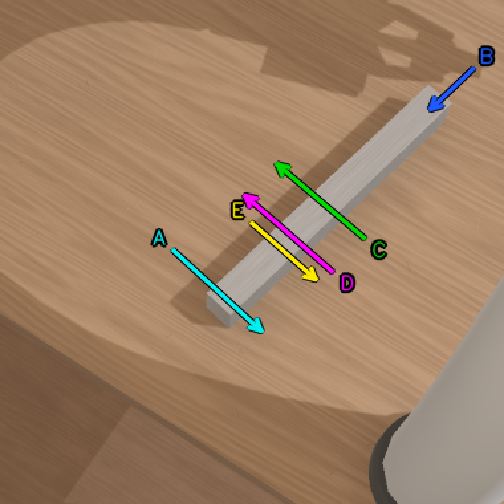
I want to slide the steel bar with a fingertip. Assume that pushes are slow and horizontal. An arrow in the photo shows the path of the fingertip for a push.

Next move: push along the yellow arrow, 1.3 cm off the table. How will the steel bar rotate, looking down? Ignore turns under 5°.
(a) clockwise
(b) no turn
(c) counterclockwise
c
